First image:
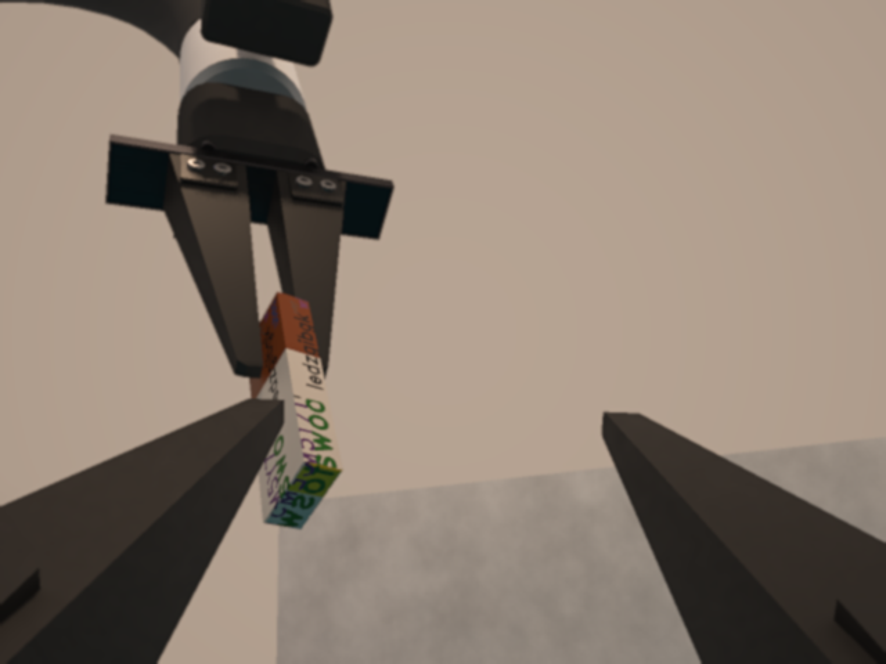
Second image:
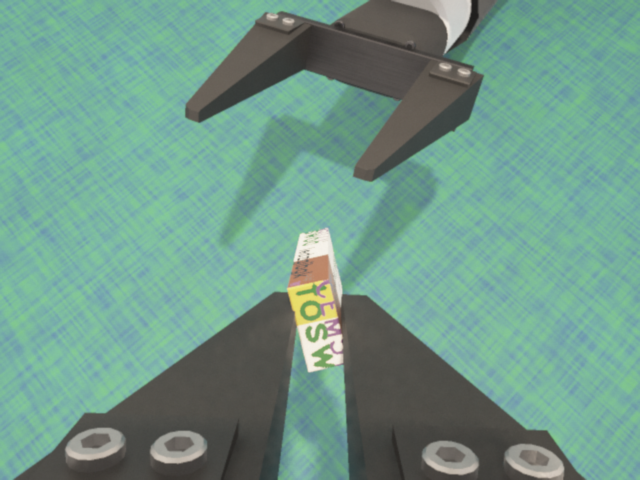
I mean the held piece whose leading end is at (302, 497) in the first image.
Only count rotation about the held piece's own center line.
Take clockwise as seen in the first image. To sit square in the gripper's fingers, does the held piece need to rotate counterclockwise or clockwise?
Counterclockwise

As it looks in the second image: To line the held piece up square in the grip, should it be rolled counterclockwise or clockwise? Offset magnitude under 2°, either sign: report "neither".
Clockwise

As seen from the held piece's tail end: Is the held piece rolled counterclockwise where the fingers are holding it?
Yes
